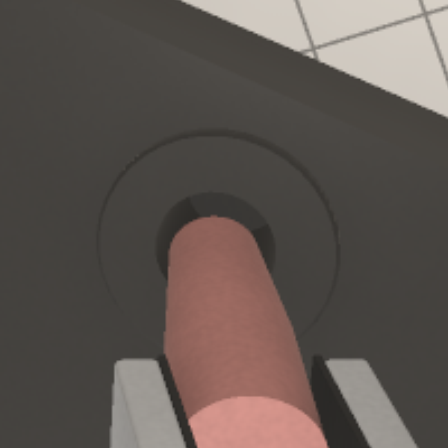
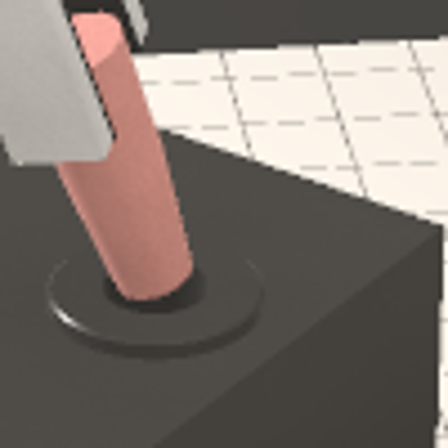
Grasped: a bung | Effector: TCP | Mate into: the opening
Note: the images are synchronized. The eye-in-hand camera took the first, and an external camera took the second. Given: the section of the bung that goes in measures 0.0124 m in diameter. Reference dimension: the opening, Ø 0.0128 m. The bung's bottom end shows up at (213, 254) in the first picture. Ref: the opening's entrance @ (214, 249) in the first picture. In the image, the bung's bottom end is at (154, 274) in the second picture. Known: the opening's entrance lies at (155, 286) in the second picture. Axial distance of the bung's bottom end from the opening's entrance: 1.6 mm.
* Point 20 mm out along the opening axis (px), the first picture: (197, 302)
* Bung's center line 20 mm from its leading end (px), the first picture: (232, 363)
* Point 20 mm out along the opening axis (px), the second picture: (156, 137)
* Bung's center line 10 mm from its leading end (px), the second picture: (129, 208)
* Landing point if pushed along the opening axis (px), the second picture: (154, 286)
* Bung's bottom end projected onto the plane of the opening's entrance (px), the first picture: (214, 250)
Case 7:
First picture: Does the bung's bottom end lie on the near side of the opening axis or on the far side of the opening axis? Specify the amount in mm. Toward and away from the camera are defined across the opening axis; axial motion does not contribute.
0.1 mm to the far side
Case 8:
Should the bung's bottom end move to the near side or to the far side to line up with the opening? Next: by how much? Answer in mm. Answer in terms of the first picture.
0.1 mm to the near side
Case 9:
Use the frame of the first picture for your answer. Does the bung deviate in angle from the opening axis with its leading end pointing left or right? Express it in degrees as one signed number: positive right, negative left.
-14
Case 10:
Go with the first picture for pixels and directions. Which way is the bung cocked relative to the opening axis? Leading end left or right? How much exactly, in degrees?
14° left
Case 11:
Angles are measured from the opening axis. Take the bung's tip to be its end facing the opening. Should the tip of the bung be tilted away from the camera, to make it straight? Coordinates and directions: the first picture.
Yes
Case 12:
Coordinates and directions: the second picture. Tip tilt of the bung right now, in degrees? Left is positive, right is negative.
-17°
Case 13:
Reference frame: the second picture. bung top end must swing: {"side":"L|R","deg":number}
{"side":"R","deg":17}
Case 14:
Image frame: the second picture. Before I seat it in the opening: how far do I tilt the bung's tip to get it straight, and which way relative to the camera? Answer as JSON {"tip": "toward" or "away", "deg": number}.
{"tip": "toward", "deg": 7}
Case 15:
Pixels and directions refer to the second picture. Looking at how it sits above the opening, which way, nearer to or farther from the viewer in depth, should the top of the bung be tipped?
Away from the viewer
